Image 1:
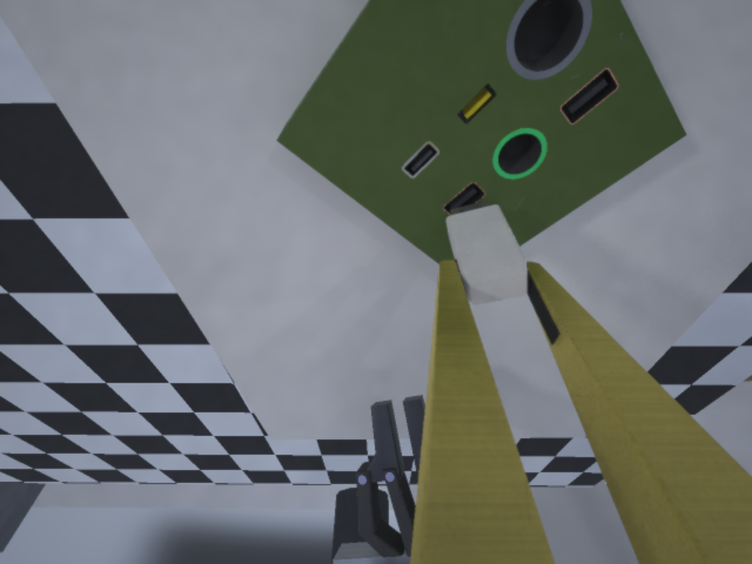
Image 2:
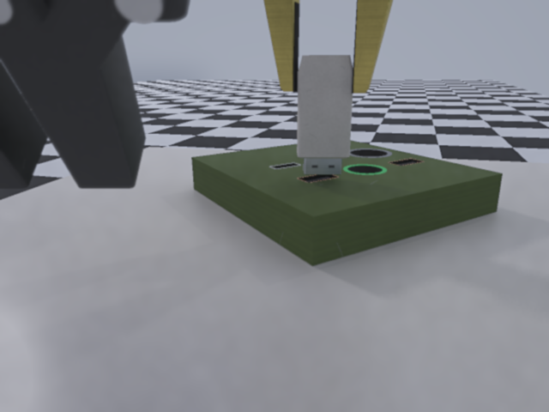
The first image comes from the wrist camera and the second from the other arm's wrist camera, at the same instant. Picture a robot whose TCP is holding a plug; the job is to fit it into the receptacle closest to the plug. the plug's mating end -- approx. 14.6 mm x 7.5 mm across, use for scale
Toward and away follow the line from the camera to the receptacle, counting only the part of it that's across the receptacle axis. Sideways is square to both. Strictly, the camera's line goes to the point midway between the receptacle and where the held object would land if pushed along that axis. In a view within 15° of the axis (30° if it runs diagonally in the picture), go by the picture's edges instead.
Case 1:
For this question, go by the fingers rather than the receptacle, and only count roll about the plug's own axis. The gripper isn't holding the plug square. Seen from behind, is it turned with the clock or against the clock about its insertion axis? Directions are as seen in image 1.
It's turned against the clock.
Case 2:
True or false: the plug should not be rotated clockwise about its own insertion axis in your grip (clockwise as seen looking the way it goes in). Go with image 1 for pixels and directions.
False
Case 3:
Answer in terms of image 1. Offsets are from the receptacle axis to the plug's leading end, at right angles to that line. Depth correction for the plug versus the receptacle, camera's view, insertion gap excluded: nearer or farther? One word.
nearer
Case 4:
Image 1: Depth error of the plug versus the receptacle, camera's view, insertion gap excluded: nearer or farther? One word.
farther
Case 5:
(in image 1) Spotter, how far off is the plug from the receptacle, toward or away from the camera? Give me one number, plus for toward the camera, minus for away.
-4 mm
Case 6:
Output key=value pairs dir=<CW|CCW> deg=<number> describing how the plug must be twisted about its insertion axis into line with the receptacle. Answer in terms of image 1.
dir=CCW deg=32
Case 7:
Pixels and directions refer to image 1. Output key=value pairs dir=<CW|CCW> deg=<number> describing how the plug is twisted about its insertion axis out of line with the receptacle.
dir=CW deg=32
